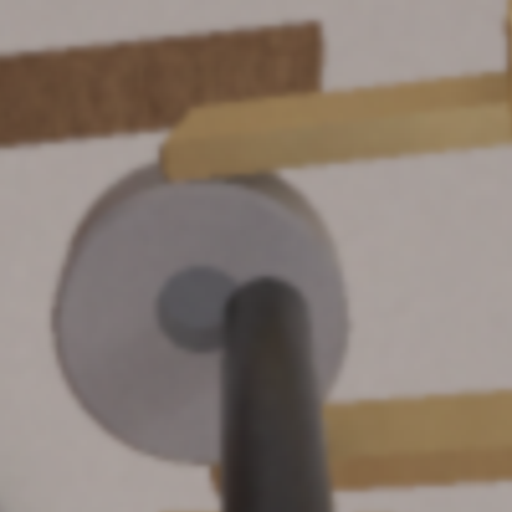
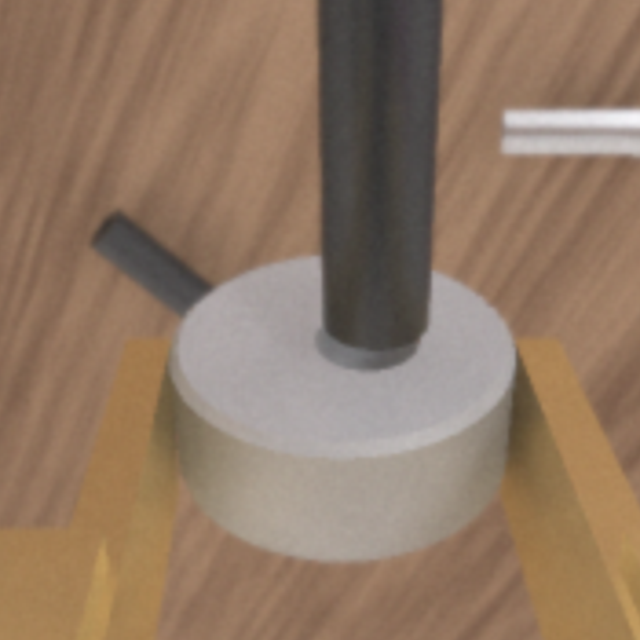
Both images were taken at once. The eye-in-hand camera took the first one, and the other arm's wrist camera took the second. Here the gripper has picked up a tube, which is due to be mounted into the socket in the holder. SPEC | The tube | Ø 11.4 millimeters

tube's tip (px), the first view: (266, 319)
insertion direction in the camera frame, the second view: [0.03, 0.82, 0.57]
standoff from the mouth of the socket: 0.86 cm
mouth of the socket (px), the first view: (201, 310)
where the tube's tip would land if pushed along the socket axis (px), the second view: (374, 384)
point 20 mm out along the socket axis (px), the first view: (198, 363)
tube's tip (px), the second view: (375, 319)
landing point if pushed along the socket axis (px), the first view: (265, 298)
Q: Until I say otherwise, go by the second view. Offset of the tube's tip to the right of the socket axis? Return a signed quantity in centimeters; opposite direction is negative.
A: +0.09
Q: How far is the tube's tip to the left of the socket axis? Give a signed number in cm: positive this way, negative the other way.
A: -0.09
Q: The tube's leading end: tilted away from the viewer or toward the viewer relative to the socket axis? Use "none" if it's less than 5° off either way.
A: none
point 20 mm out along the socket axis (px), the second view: (368, 185)
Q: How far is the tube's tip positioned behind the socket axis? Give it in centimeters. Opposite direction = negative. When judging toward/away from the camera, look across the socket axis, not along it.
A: -0.86
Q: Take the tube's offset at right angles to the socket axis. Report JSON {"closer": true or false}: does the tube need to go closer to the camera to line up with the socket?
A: {"closer": false}
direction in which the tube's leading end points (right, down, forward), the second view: [0.03, 0.82, 0.57]
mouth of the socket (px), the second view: (367, 340)
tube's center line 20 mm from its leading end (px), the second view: (378, 146)
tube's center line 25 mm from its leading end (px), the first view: (270, 391)
